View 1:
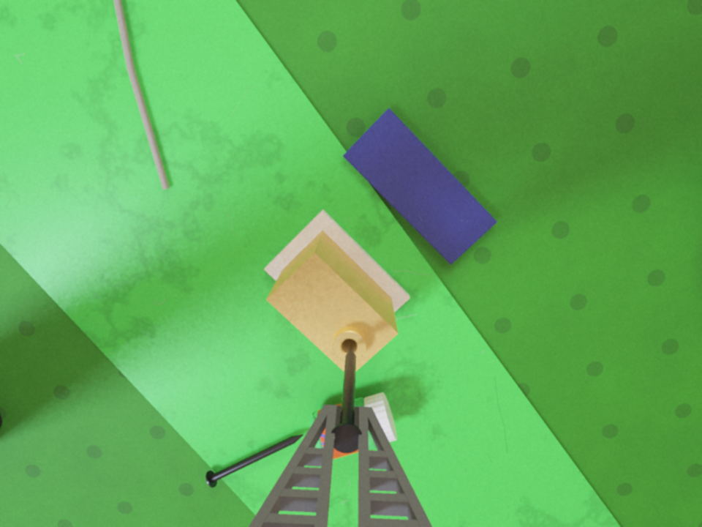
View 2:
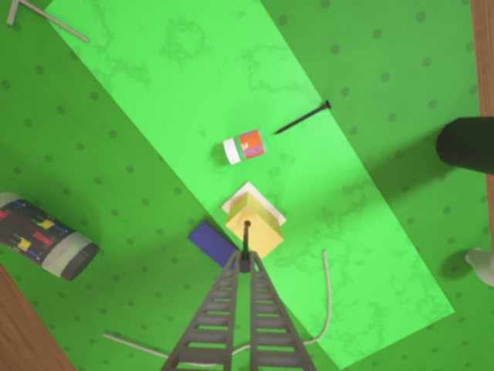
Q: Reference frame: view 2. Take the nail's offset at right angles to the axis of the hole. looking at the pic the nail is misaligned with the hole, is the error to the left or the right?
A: to the left

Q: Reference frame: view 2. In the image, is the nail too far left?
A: Yes
